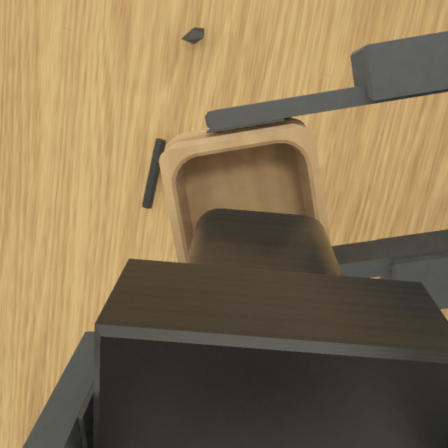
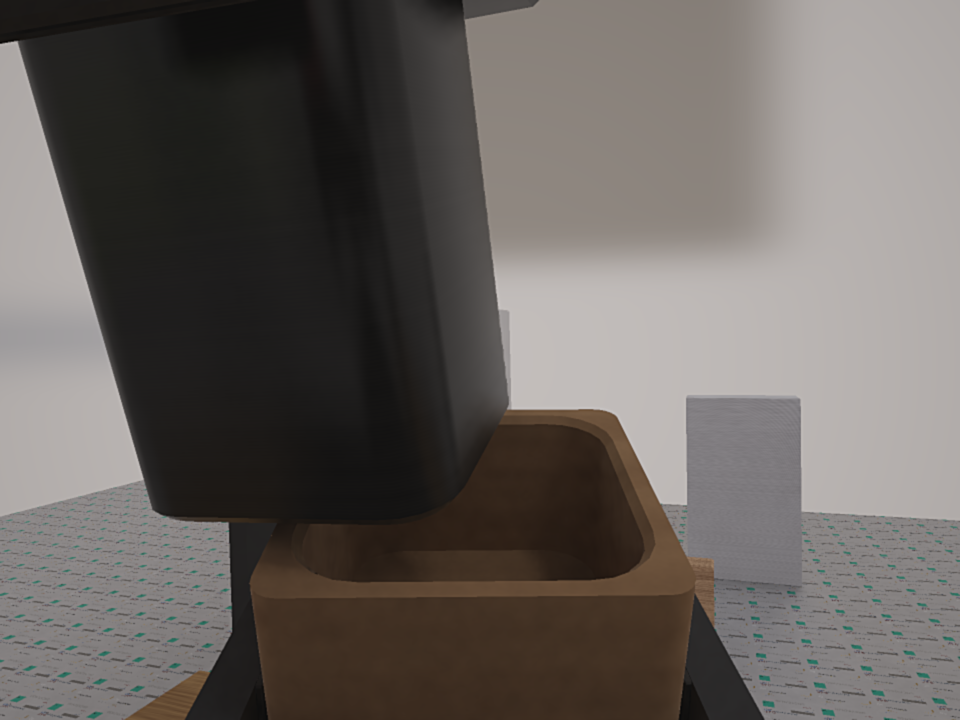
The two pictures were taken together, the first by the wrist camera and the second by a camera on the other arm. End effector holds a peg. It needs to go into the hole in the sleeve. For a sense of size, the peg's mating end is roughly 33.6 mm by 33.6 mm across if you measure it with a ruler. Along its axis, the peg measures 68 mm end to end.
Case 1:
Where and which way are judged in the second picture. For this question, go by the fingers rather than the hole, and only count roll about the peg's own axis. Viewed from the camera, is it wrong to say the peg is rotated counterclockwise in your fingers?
Yes
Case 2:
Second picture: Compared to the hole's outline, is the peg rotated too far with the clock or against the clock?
with
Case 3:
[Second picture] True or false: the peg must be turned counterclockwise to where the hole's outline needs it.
True
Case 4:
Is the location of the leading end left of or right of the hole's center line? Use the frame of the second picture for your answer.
left
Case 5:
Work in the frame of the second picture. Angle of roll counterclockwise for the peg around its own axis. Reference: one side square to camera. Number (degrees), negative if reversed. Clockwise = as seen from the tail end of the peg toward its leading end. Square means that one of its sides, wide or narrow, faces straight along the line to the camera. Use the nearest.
-28.4
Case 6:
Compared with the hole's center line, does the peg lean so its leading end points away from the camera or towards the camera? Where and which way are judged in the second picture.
towards
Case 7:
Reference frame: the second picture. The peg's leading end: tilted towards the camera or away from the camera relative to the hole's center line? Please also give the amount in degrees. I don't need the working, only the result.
3.9° towards
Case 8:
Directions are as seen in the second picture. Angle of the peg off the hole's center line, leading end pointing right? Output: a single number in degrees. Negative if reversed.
6.6
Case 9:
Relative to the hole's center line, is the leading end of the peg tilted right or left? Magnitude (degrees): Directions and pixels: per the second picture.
6.6° right
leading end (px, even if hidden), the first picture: (257, 270)
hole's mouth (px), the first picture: (248, 215)
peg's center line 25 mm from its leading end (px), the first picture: (259, 322)
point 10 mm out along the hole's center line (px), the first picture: (249, 224)
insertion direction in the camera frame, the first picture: [-0.03, -0.13, 0.99]
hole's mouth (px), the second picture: (473, 480)
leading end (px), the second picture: (350, 452)
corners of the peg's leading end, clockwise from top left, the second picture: (143, 520), (295, 407), (508, 400), (438, 526)
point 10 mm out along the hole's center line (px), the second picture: (472, 401)
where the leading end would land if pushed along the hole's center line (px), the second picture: (352, 480)
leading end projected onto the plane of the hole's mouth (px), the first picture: (256, 266)
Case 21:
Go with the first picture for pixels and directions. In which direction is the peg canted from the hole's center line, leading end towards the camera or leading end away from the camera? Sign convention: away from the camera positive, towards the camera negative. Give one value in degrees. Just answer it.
-6.9
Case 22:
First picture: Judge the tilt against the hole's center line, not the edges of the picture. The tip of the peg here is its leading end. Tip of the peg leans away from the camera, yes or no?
No
